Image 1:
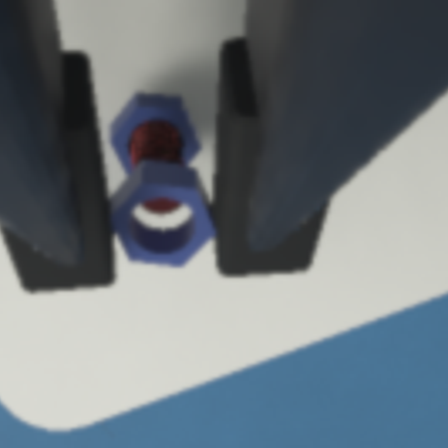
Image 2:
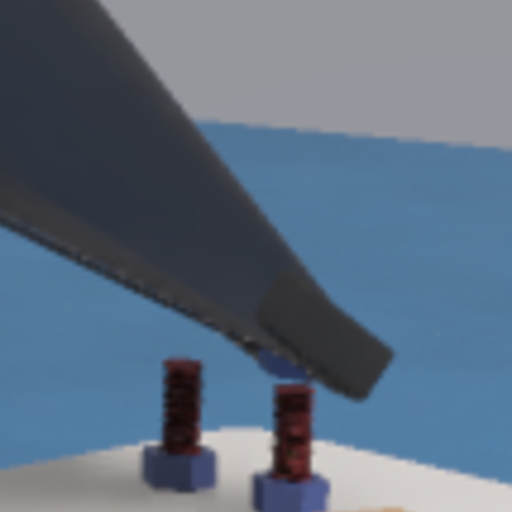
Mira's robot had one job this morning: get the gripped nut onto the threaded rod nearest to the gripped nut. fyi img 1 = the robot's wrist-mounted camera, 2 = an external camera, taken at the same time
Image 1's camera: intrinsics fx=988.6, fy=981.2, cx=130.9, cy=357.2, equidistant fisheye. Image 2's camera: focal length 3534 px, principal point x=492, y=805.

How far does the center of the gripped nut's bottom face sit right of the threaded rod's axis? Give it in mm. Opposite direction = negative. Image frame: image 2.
0
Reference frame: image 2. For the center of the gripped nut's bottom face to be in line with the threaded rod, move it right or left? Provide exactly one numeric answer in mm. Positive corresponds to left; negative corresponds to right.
0
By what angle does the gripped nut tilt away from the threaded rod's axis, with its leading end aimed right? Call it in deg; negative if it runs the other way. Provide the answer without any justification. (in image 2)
-5
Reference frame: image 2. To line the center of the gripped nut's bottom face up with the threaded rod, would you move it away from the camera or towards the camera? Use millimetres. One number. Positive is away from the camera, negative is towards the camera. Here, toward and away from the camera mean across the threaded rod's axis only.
0
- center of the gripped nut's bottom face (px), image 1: x=162, y=201
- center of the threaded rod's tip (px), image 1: x=161, y=192
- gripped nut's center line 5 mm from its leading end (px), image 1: x=162, y=225
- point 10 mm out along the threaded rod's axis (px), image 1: x=167, y=236
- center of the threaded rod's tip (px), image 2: x=294, y=386
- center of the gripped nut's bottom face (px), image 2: x=296, y=373
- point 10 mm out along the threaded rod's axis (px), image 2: x=297, y=315
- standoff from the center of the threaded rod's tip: 2 mm
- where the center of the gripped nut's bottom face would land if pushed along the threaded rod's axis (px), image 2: x=295, y=386
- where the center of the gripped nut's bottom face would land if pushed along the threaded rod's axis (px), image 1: x=161, y=193
